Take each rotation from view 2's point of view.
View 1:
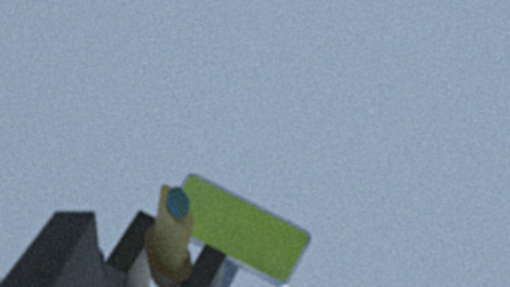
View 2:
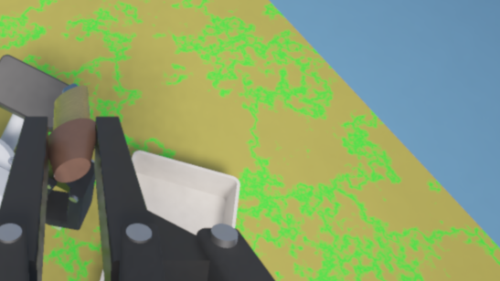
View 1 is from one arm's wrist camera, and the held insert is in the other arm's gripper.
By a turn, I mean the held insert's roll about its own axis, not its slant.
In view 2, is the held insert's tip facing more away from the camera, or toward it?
Away

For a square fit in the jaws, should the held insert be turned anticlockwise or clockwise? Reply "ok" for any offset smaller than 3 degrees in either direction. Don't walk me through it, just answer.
Clockwise
